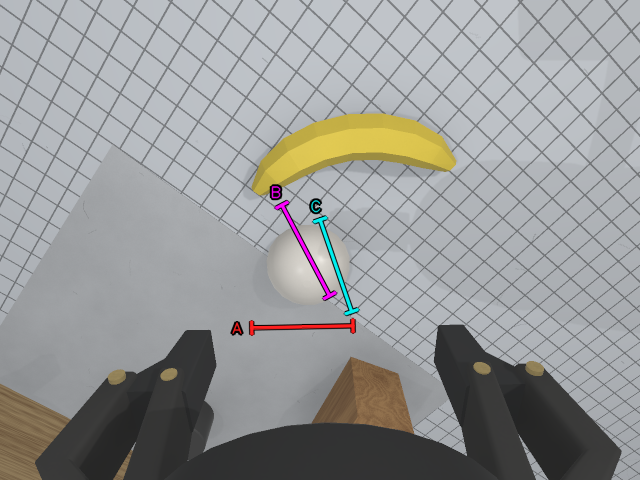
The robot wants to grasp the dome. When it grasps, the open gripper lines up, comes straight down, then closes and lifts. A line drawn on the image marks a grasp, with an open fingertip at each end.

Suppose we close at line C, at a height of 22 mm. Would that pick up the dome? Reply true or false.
false
